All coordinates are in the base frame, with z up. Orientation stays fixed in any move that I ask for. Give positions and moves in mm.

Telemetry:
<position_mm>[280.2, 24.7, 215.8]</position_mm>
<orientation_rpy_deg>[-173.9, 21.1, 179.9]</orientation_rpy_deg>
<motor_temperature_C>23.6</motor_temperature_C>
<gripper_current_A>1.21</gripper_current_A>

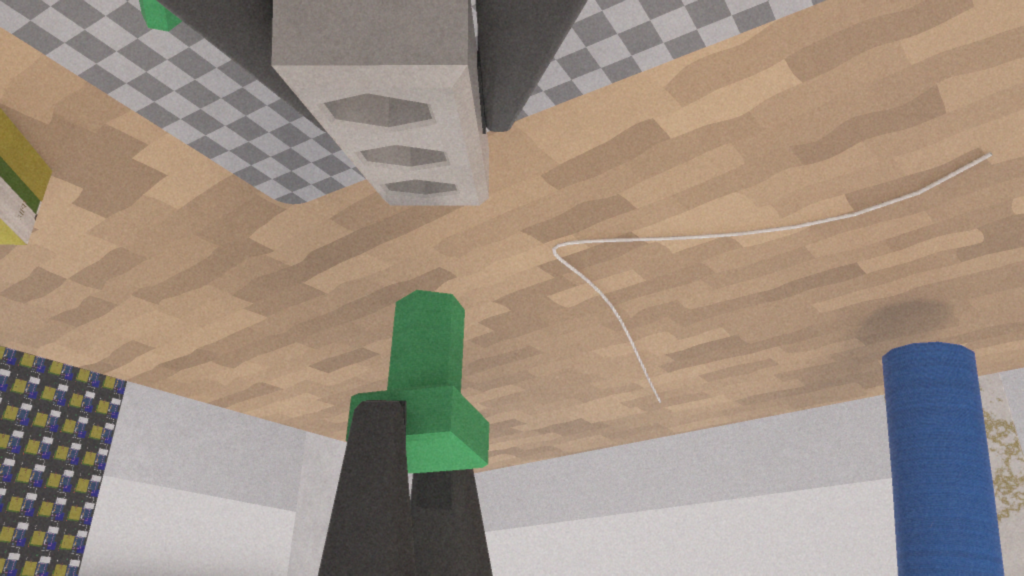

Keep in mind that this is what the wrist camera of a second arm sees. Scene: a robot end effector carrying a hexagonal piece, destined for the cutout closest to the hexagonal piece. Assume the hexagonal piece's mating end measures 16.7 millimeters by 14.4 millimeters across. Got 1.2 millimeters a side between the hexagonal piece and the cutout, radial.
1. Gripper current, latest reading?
1.21 A
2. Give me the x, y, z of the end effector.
[280.2, 24.7, 215.8]
